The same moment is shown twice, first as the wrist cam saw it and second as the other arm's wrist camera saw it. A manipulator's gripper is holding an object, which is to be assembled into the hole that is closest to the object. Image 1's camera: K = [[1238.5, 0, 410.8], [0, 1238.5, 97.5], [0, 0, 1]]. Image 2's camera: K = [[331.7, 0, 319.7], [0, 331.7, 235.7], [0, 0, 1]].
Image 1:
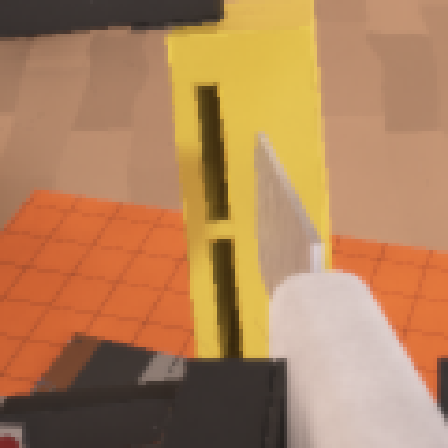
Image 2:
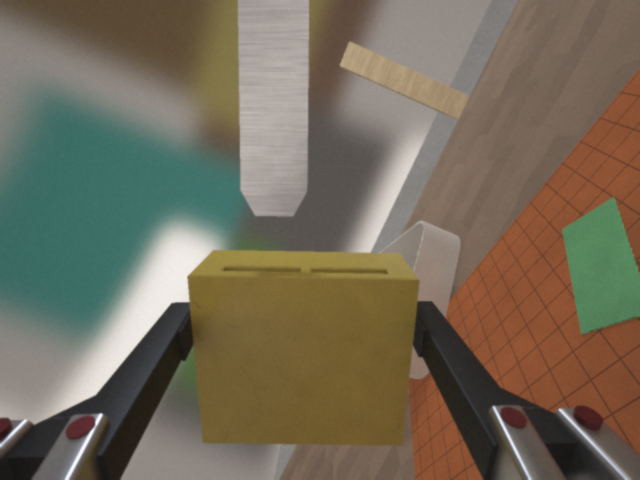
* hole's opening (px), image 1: (212, 154)
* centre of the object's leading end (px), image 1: (257, 188)
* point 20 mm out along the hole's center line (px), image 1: (201, 181)
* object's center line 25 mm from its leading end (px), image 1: (272, 227)
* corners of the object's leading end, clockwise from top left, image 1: (254, 151), (258, 151), (259, 225), (255, 225)
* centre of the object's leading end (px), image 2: (274, 216)
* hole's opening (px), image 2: (262, 268)
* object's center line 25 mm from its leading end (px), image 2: (274, 135)
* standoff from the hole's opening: 14.9 mm
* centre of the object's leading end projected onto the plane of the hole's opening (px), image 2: (274, 260)
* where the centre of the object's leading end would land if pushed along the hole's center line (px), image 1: (261, 167)
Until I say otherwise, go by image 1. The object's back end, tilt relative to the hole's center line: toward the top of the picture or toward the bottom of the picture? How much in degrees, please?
up, 1 deg
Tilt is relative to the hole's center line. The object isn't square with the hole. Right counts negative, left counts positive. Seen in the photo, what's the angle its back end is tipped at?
-8°
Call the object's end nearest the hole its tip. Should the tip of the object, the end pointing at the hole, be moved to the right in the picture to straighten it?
Yes
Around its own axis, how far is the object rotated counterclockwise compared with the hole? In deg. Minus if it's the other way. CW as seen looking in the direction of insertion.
-4
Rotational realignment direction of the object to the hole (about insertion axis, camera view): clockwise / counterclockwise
counterclockwise
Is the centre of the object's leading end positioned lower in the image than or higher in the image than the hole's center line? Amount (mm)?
lower, 2.4 mm
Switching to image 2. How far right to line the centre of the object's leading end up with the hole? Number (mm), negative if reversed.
-4.1
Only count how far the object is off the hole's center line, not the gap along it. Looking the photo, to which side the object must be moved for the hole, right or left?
Left
